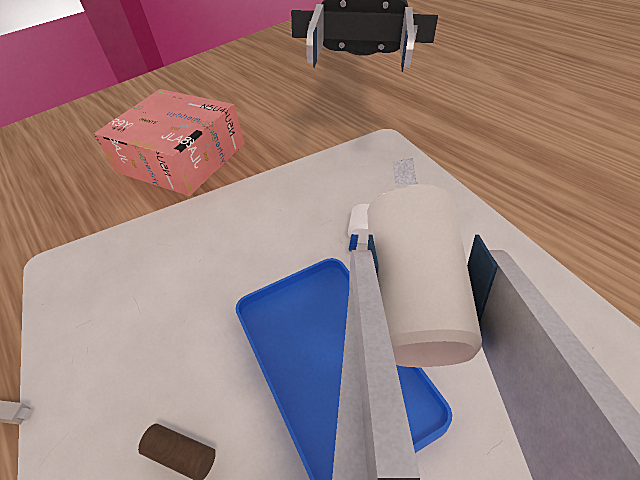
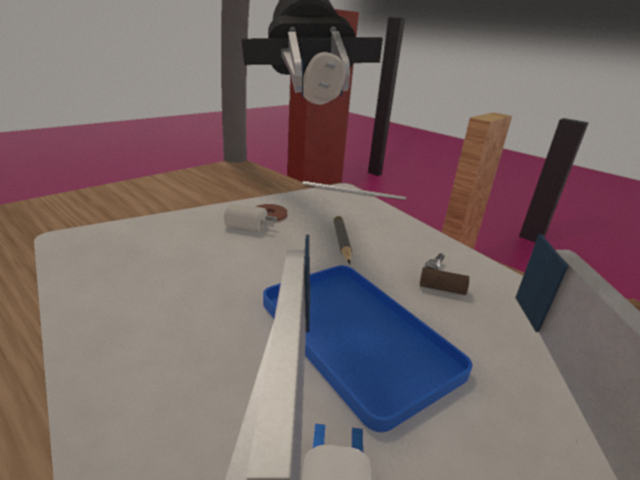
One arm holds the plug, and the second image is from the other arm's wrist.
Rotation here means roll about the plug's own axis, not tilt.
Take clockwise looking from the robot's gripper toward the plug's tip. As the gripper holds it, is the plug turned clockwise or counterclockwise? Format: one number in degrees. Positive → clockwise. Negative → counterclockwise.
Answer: -19.2
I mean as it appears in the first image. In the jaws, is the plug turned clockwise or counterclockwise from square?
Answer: Counterclockwise
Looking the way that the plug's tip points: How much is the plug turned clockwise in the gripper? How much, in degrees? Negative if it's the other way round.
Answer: -19.2
